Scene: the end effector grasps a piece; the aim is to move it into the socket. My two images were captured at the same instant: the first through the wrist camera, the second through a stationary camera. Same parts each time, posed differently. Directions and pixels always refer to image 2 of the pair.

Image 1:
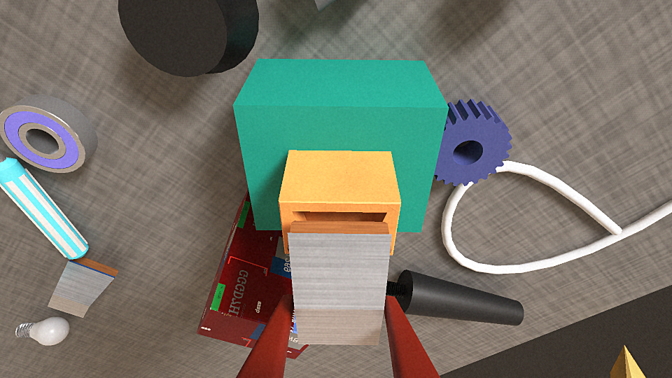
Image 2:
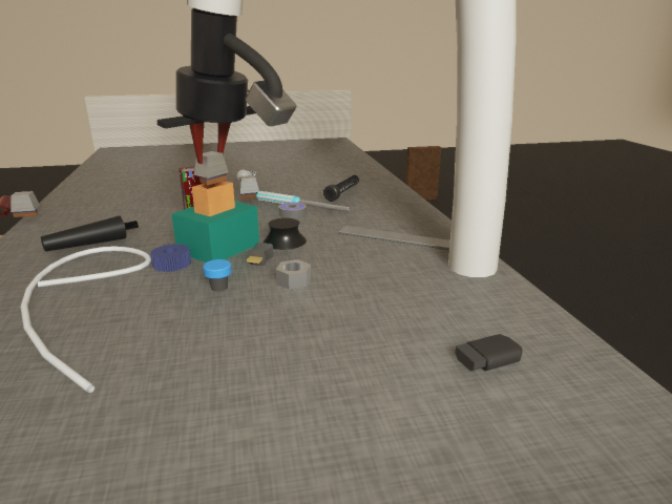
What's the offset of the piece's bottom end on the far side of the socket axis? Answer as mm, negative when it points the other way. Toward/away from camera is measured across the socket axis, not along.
0.0
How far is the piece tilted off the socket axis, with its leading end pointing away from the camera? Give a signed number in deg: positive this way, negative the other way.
0
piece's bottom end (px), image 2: [212, 181]

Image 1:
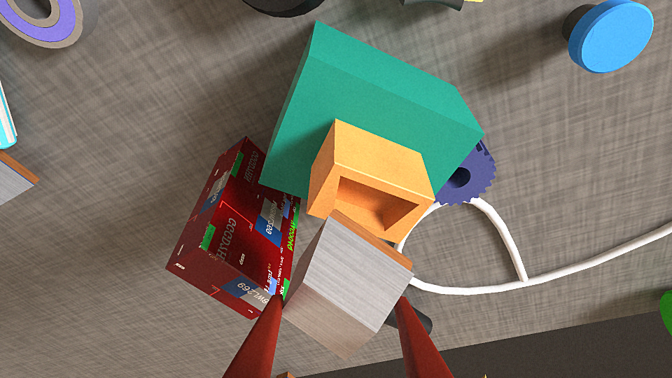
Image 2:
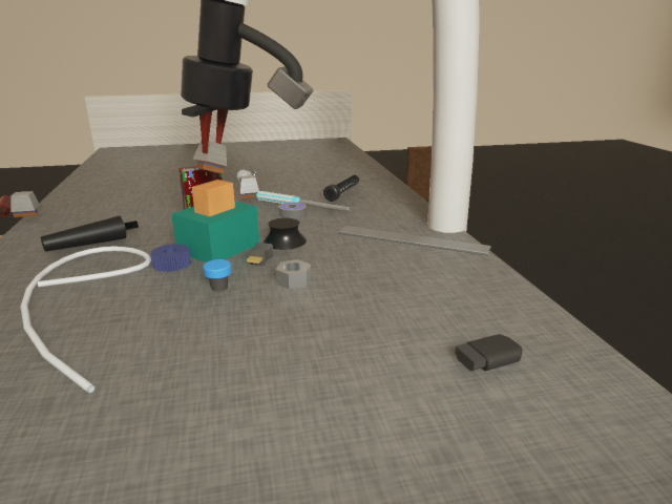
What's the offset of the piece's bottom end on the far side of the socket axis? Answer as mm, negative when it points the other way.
5.1
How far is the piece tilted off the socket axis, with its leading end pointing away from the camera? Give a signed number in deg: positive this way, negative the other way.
-16
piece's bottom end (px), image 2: [208, 170]

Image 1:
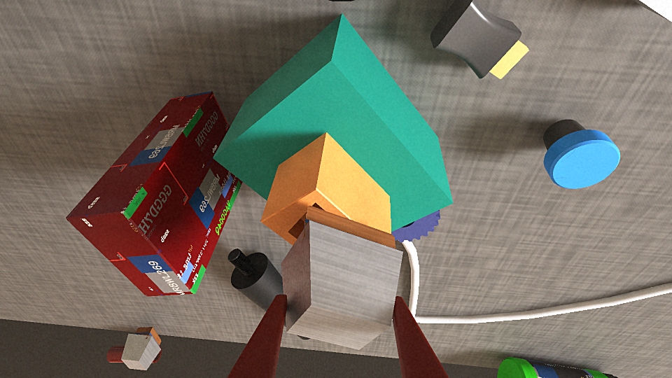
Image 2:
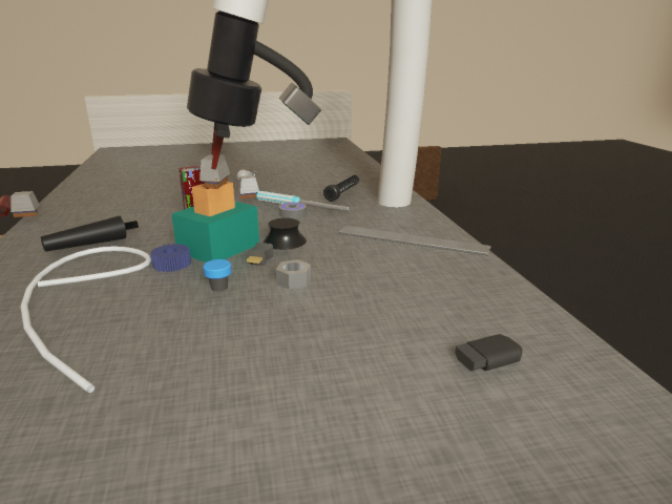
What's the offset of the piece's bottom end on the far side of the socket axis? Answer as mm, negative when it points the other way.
-4.5
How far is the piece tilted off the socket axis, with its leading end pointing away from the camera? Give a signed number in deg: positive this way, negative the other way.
2
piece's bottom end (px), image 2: [216, 184]
